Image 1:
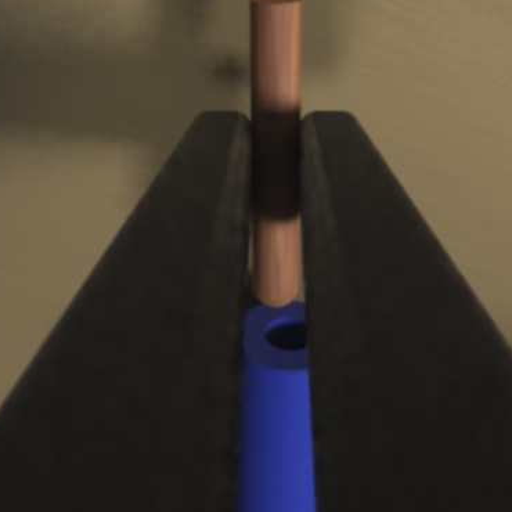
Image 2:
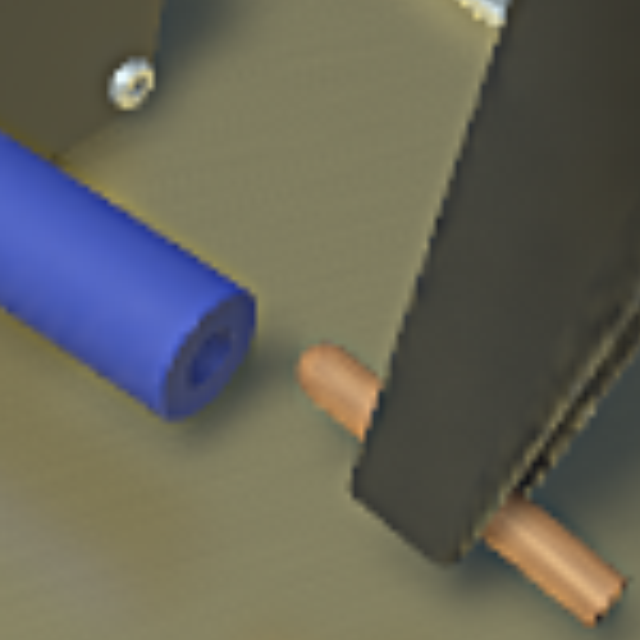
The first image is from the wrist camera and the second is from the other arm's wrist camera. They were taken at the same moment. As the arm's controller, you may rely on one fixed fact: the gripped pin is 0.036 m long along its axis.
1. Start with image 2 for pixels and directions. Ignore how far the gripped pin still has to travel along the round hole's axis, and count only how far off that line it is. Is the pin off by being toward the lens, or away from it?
Toward the lens, 2.3 mm.

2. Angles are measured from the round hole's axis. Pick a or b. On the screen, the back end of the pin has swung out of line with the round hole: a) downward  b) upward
a

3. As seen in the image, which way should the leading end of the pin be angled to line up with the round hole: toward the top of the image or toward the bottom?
bottom

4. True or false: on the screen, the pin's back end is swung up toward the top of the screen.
False

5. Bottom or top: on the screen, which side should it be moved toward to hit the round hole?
bottom

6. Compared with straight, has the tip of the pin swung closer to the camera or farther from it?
closer

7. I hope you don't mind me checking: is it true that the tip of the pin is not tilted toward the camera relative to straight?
No
